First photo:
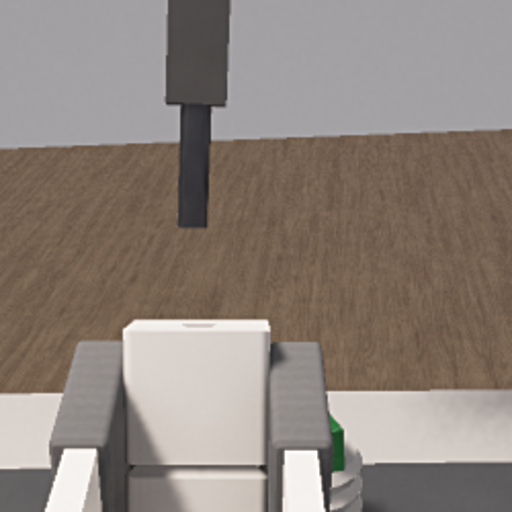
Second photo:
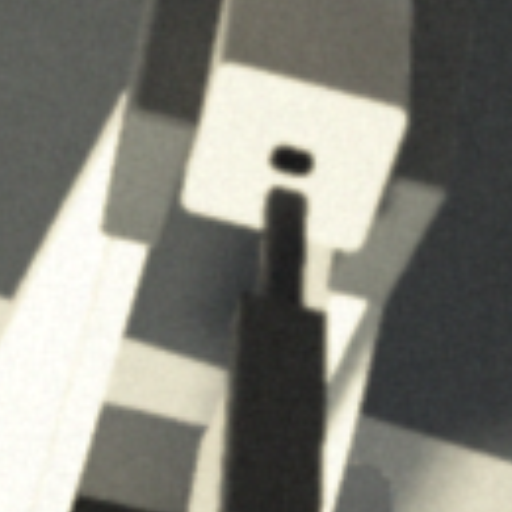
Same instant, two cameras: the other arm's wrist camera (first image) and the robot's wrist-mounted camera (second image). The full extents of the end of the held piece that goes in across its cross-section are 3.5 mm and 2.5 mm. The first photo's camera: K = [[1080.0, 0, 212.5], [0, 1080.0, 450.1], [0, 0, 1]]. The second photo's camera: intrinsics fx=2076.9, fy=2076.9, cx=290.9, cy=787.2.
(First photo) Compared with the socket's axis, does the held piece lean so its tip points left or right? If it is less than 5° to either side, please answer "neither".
neither

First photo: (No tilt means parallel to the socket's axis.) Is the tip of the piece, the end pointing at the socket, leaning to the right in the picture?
No

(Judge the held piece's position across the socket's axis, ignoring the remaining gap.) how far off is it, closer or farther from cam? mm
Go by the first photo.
farther, 4 mm

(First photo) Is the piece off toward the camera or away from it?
away

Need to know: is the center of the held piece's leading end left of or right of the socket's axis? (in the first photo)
Left
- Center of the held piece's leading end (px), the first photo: (192, 228)
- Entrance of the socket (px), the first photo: (198, 325)
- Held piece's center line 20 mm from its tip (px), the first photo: (198, 47)
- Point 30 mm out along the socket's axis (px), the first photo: (198, 50)
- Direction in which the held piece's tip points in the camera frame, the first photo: [-0.04, 0.98, 0.21]
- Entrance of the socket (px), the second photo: (292, 161)
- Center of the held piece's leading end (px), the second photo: (286, 199)
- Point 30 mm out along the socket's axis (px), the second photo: (267, 406)
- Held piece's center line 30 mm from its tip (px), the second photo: (272, 473)
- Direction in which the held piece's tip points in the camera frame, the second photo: [0.03, -0.81, 0.58]
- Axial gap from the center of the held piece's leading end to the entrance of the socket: 11 mm
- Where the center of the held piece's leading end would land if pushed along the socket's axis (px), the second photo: (294, 116)
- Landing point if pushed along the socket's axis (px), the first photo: (192, 322)

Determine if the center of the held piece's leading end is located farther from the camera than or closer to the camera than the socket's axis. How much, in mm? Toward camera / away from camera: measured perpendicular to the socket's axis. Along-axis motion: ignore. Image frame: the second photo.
Closer, 4 mm

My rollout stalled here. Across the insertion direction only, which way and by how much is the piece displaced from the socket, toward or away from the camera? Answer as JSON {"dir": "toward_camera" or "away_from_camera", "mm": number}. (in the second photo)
{"dir": "toward_camera", "mm": 4}

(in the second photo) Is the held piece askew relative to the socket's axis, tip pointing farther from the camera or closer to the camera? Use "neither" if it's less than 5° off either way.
neither
